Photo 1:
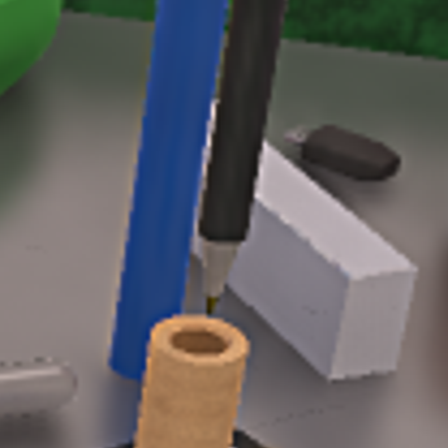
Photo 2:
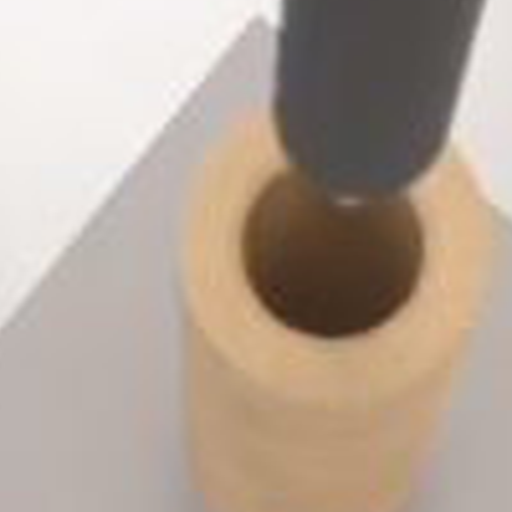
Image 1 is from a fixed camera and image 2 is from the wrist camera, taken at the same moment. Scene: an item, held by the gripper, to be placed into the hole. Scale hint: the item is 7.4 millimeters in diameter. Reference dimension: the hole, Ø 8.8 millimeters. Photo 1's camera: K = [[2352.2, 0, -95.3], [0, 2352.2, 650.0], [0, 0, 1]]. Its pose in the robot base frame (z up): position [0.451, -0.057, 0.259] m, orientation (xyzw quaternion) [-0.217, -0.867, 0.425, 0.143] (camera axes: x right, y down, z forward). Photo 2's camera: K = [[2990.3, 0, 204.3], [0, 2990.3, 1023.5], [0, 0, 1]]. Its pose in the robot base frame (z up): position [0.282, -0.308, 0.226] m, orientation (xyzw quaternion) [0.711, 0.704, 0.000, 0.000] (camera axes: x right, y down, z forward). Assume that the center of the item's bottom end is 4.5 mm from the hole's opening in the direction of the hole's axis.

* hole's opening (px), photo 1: (199, 339)
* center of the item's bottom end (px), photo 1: (209, 313)
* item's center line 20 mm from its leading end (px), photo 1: (228, 192)
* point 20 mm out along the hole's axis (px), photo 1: (218, 220)
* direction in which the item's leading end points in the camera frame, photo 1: [-0.06, 0.80, 0.60]
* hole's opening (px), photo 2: (333, 244)
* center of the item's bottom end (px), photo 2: (346, 200)
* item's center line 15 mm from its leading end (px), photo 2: (364, 98)
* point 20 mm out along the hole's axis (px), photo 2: (355, 114)
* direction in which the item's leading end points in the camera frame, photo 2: [0.00, 0.00, 1.00]
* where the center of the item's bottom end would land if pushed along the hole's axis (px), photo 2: (342, 226)
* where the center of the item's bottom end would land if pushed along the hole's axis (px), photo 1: (205, 339)
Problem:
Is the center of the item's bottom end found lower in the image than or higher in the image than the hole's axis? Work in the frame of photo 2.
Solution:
higher
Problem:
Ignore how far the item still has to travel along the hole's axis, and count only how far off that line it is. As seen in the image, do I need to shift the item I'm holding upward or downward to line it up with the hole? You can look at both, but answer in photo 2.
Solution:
downward
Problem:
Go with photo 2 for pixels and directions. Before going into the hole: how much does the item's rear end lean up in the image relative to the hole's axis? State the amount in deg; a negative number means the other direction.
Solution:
0
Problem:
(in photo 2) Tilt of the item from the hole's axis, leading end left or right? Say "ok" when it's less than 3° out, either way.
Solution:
ok
